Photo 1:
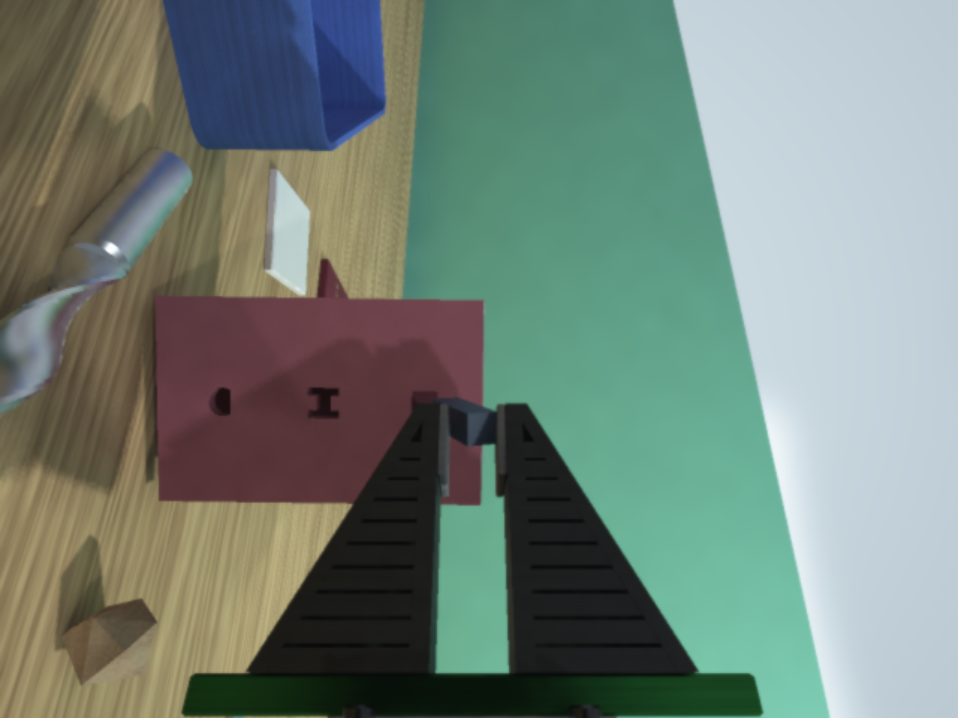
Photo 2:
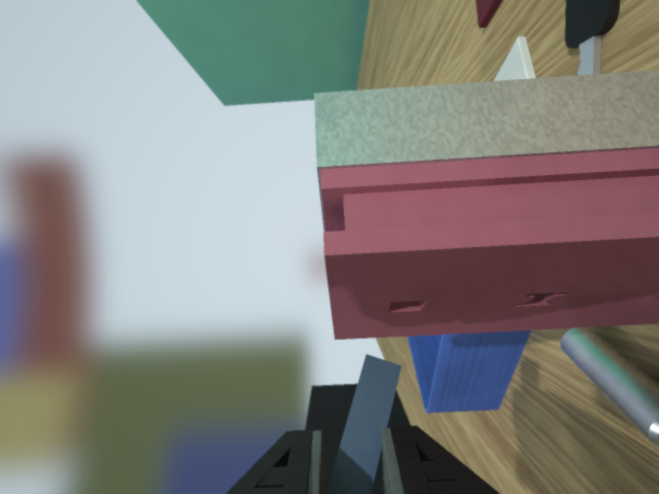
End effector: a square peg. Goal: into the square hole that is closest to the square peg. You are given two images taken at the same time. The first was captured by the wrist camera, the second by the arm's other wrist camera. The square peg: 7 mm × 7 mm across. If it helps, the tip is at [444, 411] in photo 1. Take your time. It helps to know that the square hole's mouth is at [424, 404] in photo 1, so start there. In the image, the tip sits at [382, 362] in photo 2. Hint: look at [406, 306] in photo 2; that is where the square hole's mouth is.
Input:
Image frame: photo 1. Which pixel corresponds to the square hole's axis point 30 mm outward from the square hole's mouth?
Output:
[412, 424]
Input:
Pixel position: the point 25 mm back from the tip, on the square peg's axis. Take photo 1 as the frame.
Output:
[481, 428]
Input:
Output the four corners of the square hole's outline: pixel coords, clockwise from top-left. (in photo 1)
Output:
[410, 391], [437, 391], [437, 417], [410, 417]
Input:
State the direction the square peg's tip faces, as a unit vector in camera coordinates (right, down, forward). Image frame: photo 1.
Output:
[-0.36, -0.05, 0.93]
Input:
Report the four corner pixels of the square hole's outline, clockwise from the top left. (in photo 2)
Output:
[391, 302], [427, 300], [420, 310], [387, 312]
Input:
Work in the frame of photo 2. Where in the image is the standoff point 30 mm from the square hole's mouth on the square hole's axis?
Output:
[429, 470]
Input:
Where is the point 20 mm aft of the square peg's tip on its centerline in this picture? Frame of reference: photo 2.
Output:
[353, 472]
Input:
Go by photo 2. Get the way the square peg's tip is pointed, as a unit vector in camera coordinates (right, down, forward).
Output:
[0.32, -0.86, 0.40]
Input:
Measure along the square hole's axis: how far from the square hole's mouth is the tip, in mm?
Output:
11.2 mm
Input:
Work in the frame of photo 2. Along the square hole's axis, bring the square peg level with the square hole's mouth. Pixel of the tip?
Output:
[376, 308]
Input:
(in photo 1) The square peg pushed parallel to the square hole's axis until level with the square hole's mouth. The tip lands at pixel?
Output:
[447, 405]
